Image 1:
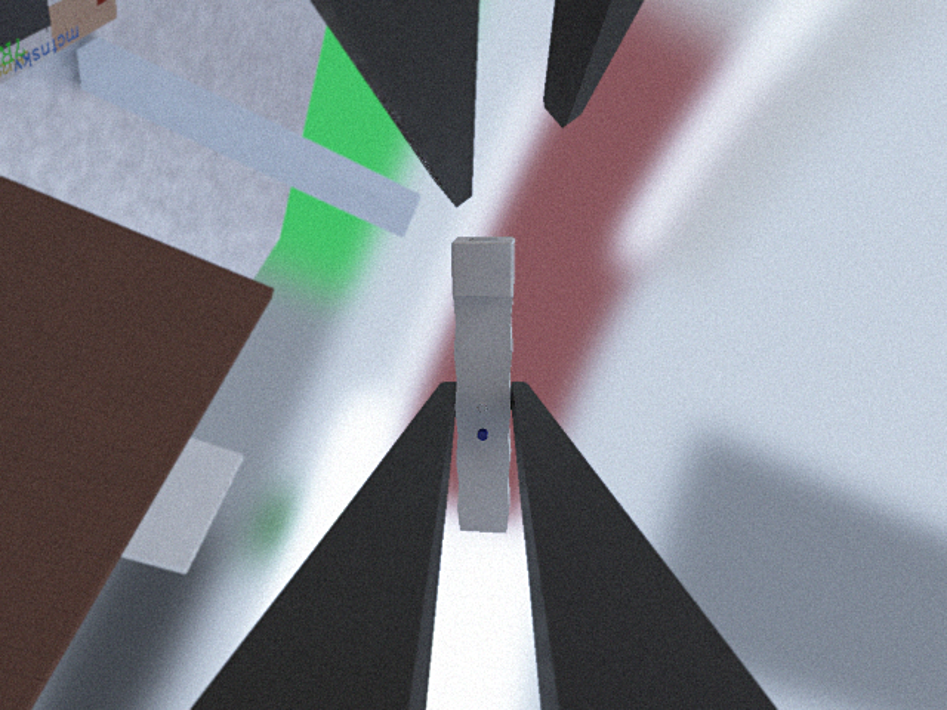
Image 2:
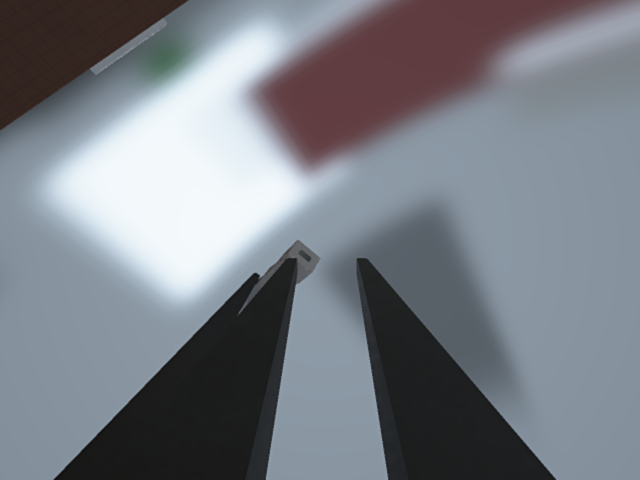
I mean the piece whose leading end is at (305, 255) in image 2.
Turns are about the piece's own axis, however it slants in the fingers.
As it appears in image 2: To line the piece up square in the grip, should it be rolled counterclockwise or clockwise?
counterclockwise
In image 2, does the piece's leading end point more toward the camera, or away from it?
toward
